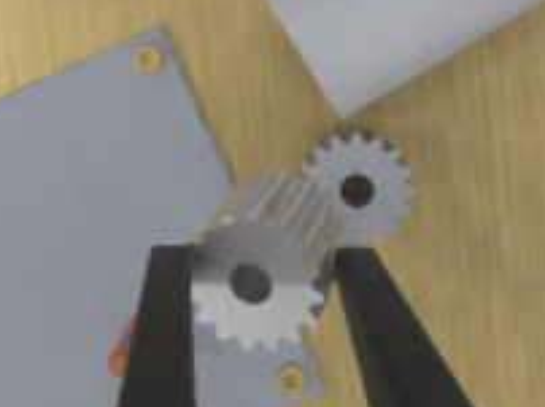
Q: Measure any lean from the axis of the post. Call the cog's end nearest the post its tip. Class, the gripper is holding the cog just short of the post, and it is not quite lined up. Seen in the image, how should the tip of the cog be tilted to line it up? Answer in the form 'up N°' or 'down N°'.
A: down 13.3°
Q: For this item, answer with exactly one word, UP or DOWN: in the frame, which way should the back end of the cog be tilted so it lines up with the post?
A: UP
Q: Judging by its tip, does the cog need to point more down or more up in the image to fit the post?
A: down
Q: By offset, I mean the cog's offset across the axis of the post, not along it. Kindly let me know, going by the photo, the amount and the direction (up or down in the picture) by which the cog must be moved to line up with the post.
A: Down, 29.6 mm
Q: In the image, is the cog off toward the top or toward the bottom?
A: Top
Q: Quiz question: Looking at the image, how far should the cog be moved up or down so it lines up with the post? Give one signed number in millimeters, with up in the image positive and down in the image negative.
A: -29.6 mm
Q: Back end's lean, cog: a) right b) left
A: b
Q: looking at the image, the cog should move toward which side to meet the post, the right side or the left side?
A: the left side
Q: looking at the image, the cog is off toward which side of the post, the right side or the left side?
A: the right side
